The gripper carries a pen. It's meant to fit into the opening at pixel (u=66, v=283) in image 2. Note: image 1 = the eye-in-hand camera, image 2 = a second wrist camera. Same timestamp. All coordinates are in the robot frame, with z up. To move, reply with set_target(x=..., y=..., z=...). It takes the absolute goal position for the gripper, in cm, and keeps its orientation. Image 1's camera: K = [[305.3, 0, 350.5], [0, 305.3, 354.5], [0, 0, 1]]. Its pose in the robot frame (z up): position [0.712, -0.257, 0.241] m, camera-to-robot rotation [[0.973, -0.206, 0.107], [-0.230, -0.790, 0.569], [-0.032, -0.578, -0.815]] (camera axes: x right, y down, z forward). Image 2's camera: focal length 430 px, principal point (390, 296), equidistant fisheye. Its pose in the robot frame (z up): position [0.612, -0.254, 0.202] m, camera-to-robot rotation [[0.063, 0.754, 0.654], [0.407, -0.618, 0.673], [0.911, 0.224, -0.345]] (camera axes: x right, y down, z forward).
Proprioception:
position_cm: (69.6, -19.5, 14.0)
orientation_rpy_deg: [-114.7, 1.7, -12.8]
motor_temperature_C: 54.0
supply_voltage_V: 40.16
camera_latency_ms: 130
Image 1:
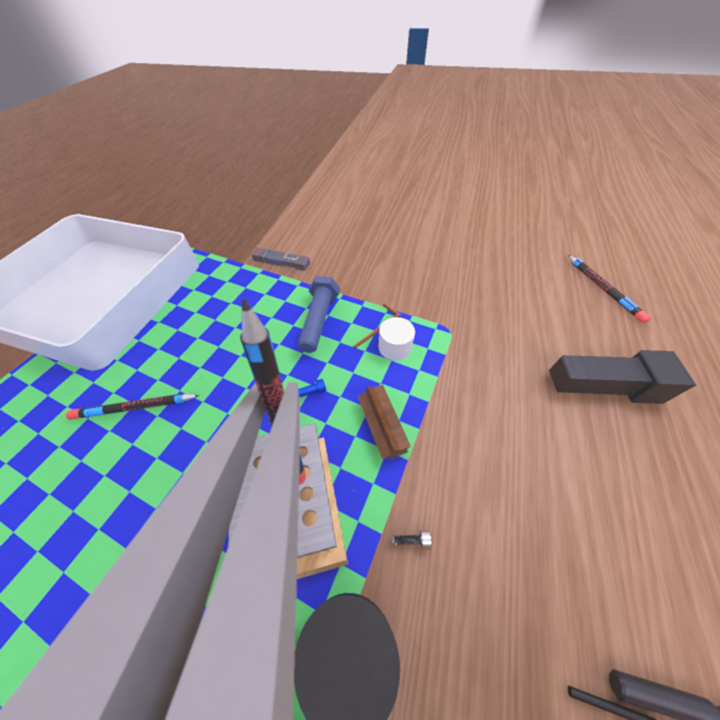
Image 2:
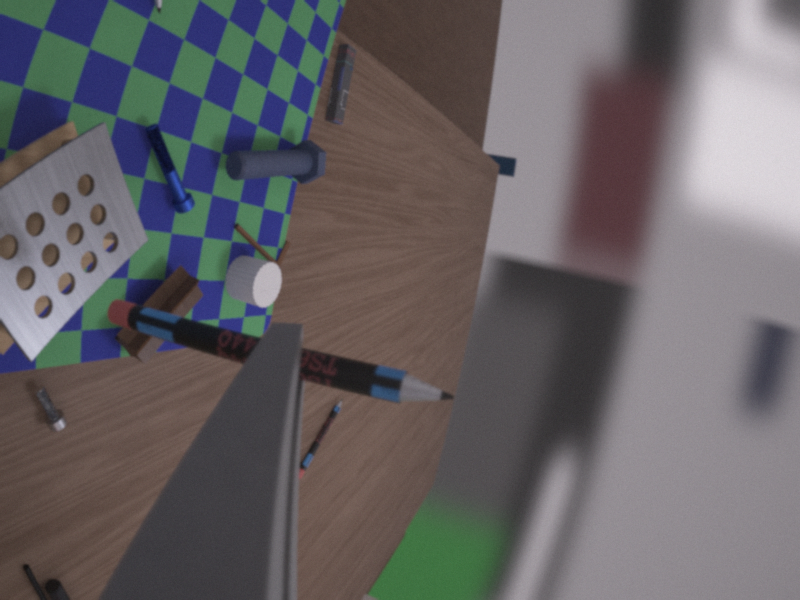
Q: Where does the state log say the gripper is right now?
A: (69.6, -19.5, 14.0)
